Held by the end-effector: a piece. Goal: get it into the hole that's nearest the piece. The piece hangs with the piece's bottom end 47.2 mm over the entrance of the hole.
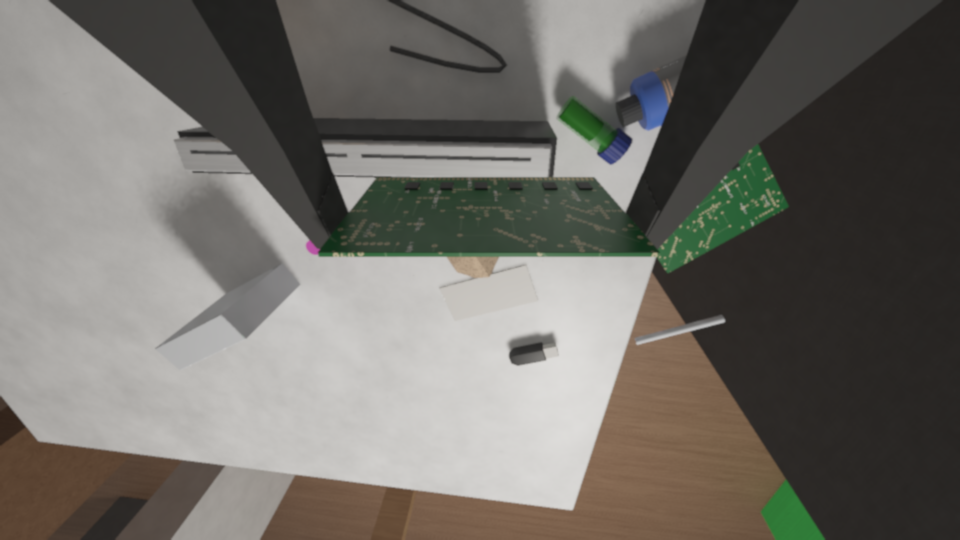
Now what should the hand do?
Swing the piece's rear end 5° left and 2° up in the image, pivoting on its leading end. Shift the piece 27 mm left and 1 mm down in the image. Then guide it straight in.
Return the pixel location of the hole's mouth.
[444, 157]
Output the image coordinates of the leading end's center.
[485, 178]
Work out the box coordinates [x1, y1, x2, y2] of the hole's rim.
[364, 153, 527, 161]
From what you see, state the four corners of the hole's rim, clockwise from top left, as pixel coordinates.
[364, 153], [527, 157], [527, 161], [364, 157]
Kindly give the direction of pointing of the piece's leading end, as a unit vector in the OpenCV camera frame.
[0.00, -0.52, 0.85]
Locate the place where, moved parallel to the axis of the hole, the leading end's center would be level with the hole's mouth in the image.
[492, 156]
